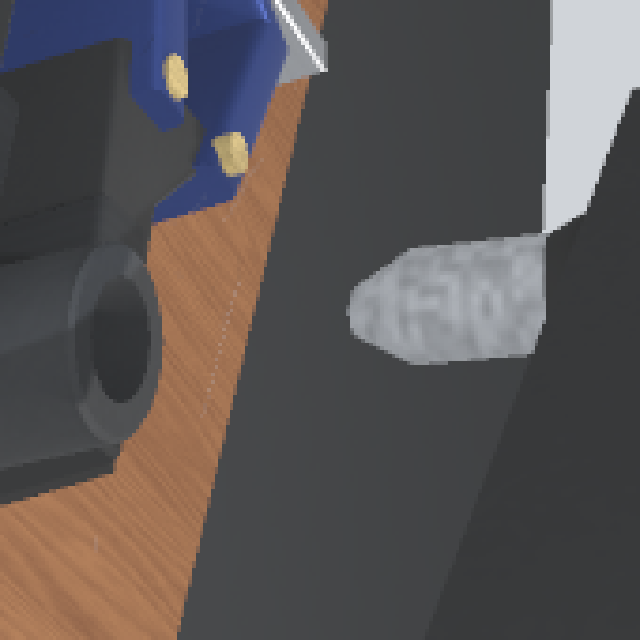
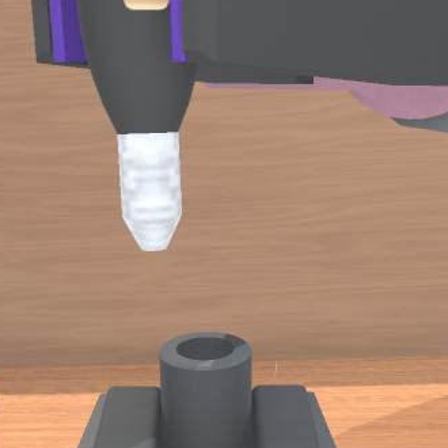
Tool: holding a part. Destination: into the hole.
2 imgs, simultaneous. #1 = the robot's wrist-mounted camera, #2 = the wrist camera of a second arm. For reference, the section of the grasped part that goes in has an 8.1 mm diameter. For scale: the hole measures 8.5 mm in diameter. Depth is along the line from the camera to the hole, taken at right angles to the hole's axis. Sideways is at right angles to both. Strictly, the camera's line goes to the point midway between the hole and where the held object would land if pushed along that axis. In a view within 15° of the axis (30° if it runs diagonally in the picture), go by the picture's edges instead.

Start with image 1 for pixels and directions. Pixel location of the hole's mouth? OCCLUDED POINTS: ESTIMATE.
(121, 337)
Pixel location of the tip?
(357, 311)
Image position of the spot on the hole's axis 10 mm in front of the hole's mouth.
(250, 309)
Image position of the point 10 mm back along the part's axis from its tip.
(482, 298)
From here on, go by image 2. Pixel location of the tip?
(153, 248)
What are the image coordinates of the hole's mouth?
(205, 348)
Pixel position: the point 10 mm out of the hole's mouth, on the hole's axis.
(203, 283)
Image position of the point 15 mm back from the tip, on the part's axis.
(148, 138)
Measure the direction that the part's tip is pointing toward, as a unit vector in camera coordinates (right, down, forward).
[0.03, 0.98, 0.19]
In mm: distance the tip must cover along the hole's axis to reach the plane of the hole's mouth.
16 mm
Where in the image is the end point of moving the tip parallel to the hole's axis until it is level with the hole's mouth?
(158, 353)
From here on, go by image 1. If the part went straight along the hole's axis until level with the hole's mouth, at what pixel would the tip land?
(166, 353)
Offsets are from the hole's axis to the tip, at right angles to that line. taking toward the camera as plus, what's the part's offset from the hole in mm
-7 mm
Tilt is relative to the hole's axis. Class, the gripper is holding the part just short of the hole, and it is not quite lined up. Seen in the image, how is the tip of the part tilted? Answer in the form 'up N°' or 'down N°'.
up 5.7°
